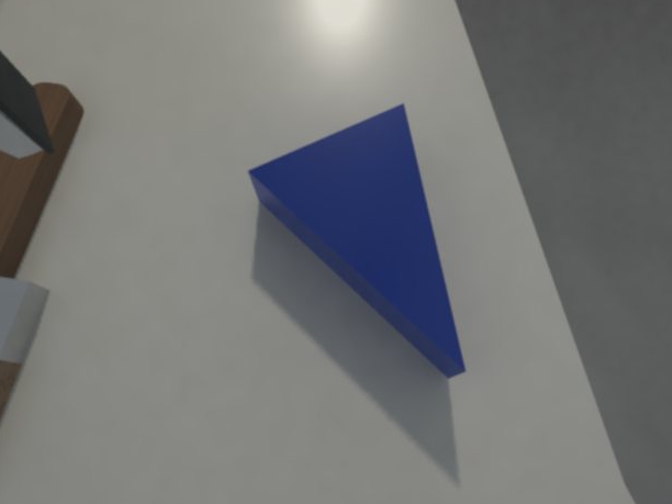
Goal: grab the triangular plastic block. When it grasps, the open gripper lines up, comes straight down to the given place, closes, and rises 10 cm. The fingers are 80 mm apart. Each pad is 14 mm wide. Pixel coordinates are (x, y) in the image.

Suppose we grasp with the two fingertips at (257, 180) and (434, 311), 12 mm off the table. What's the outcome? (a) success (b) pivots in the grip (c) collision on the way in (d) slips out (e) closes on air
c
